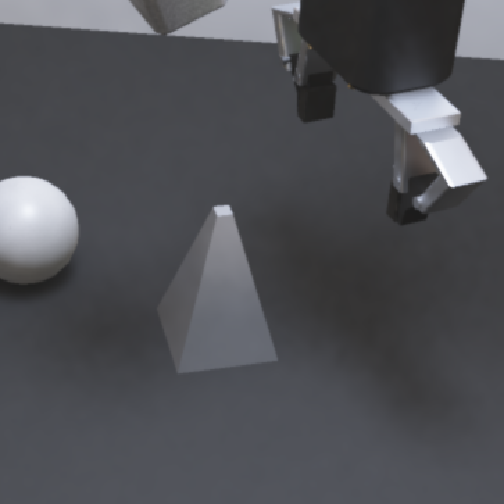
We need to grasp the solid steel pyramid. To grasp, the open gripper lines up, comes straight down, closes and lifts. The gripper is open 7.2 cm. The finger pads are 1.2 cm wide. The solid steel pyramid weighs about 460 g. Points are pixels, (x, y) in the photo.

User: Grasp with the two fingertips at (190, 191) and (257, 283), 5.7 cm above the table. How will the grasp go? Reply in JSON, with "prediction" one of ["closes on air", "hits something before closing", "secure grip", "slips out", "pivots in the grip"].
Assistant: {"prediction": "secure grip"}
